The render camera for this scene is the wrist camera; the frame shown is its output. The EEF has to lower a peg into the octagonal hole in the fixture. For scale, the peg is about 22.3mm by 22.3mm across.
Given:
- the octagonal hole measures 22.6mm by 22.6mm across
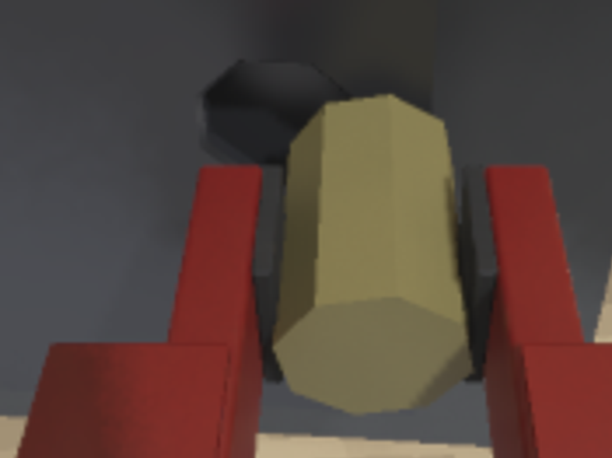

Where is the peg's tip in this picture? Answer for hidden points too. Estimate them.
[372, 156]
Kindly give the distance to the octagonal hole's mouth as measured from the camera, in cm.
13.9 cm
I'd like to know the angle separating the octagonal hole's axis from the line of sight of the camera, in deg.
43°
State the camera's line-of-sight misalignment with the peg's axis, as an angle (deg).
44°
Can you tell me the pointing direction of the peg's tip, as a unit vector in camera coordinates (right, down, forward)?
[0.00, -0.62, 0.79]
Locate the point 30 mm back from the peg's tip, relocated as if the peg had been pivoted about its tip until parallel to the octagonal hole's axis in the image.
[357, 329]
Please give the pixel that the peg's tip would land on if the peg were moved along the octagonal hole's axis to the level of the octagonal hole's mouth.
[373, 144]
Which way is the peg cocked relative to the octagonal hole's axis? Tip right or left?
left
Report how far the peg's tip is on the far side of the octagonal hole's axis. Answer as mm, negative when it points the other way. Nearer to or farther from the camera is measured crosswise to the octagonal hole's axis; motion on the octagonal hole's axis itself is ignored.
+0.7
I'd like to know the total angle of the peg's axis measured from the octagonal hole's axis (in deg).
4°
